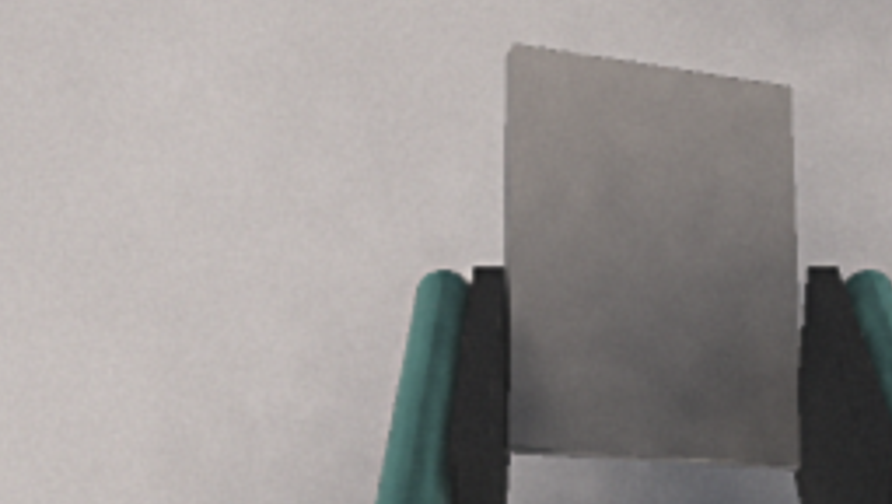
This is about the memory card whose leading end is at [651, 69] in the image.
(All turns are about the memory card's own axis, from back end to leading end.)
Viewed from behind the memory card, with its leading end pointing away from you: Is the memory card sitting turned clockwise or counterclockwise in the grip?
clockwise
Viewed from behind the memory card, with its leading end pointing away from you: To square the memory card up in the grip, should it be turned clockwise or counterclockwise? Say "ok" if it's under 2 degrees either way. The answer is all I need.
counterclockwise
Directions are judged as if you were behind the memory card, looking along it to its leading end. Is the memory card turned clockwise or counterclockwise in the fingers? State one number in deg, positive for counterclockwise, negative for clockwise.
-20
